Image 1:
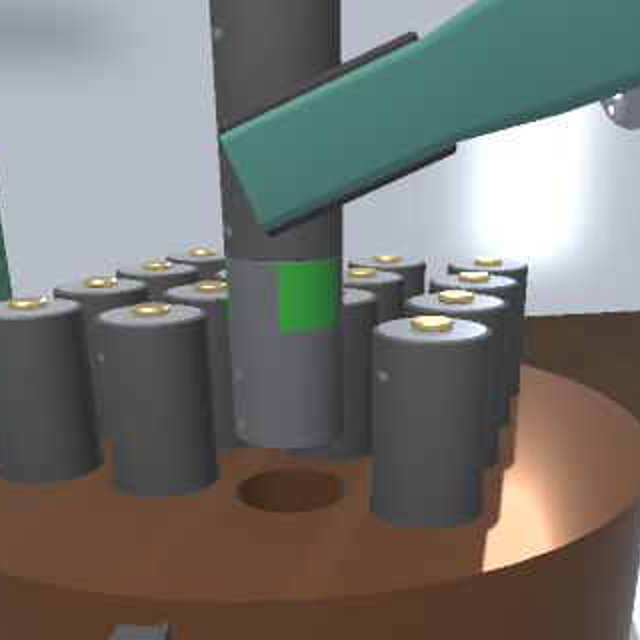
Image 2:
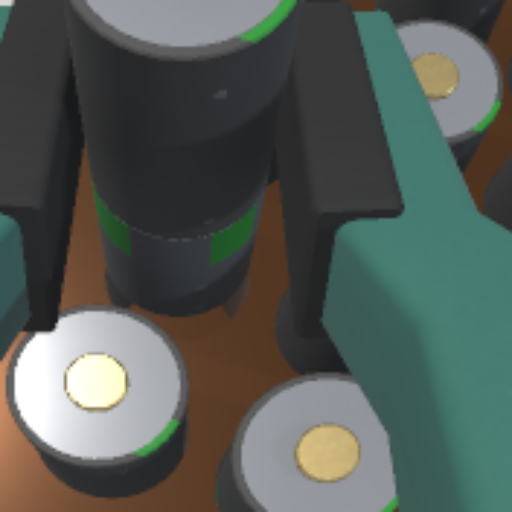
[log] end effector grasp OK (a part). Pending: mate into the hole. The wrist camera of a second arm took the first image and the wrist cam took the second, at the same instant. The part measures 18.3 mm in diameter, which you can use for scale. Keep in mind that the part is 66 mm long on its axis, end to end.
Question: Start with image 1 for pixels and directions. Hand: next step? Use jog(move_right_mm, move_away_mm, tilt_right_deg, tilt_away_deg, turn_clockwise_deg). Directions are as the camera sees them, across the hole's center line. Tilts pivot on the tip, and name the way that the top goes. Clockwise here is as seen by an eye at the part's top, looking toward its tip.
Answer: jog(-0.1, 0.0, 0, 0, 0)
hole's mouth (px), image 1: (291, 489)
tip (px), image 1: (290, 432)
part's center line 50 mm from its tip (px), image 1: (279, 106)
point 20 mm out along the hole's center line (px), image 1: (287, 377)
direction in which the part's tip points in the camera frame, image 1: [0.00, 0.92, 0.38]
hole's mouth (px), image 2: (177, 275)
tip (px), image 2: (177, 251)
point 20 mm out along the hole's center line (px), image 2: (178, 224)
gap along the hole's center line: 10.5 mm
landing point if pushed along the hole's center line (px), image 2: (177, 276)
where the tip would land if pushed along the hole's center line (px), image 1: (292, 489)
